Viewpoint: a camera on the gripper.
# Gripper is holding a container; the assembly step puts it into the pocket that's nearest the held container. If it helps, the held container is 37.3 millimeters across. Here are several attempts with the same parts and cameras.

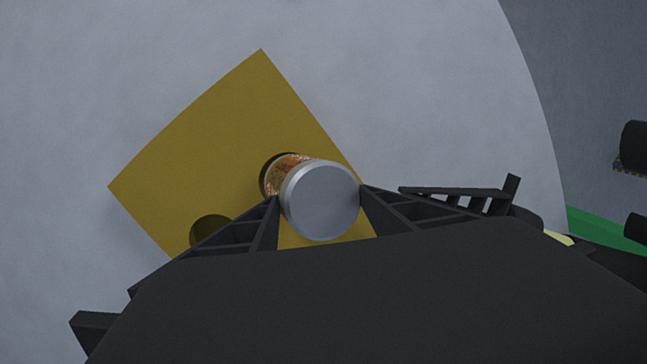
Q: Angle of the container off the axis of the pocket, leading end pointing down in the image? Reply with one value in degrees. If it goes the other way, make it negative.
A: 4
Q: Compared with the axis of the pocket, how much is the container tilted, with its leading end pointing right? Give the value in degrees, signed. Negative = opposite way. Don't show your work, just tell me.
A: -6
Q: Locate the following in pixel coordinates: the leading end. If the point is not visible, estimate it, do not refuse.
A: (291, 182)

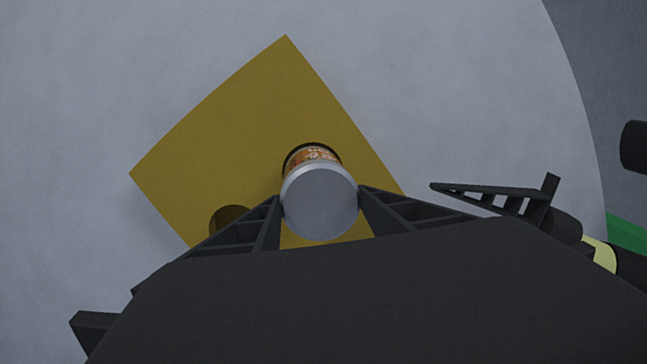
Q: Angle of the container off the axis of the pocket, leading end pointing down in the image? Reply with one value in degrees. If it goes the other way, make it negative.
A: 0
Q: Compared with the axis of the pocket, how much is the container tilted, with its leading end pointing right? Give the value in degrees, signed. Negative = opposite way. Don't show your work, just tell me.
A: 0
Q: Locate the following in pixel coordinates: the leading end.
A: (312, 173)

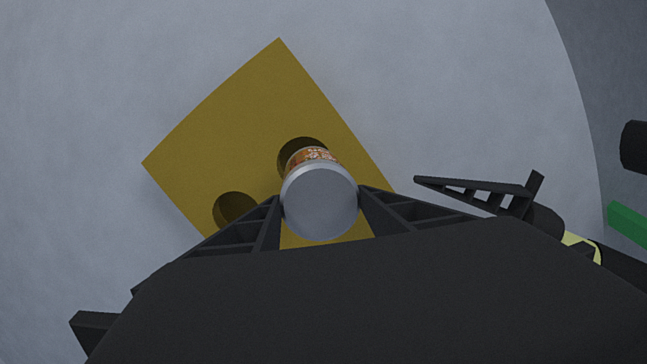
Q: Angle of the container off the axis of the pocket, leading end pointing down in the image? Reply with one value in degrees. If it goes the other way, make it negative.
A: 5
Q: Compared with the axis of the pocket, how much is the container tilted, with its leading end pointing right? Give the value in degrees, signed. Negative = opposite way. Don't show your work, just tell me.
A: -3
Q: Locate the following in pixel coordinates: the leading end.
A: (312, 173)

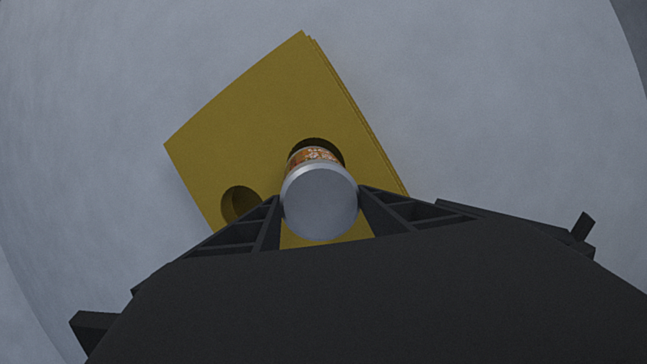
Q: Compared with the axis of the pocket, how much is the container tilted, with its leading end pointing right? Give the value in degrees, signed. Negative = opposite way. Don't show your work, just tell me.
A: -19
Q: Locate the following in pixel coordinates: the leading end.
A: (312, 173)

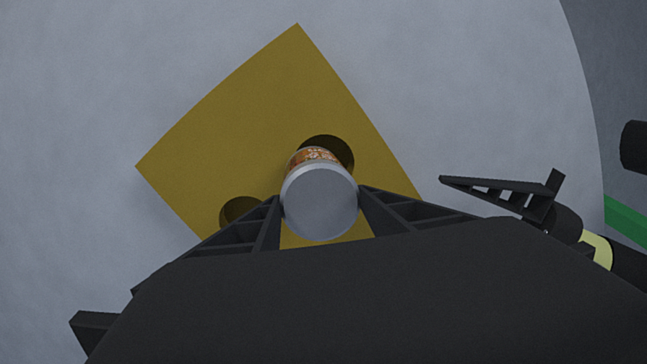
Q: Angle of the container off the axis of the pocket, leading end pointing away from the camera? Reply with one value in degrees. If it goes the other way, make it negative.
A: 6
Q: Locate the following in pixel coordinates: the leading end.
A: (312, 173)

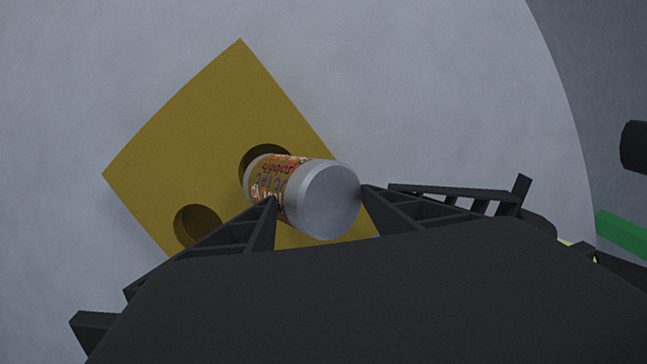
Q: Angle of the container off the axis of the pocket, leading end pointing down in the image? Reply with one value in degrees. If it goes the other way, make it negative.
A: 4
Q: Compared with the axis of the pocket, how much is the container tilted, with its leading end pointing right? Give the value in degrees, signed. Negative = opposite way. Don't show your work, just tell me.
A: -31
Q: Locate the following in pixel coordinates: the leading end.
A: (268, 182)

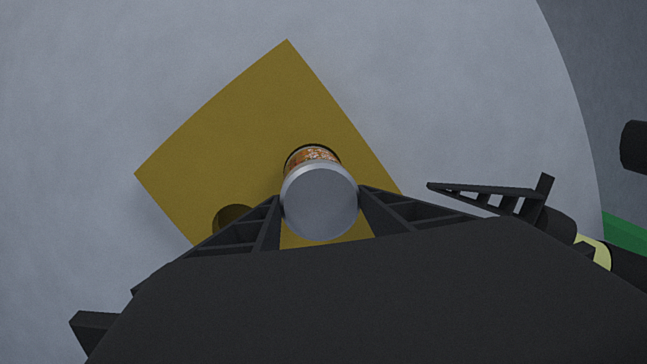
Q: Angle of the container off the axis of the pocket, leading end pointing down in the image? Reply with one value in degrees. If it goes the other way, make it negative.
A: 0
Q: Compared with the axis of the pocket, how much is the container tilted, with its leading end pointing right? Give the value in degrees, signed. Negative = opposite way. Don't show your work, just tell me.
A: 0
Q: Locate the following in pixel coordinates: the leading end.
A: (312, 173)

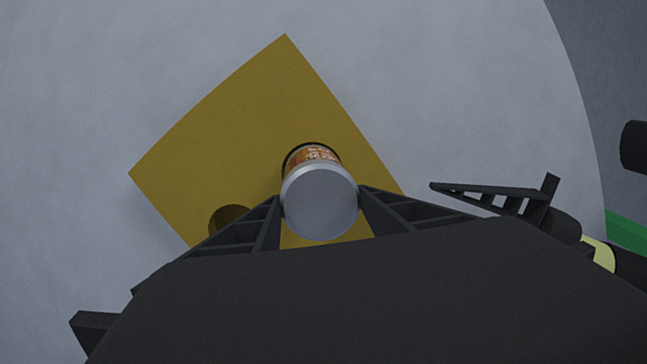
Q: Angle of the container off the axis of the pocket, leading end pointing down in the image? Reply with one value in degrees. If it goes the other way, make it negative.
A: 0
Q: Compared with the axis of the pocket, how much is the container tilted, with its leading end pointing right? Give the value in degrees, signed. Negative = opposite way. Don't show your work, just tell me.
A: 0
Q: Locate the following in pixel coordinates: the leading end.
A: (313, 172)
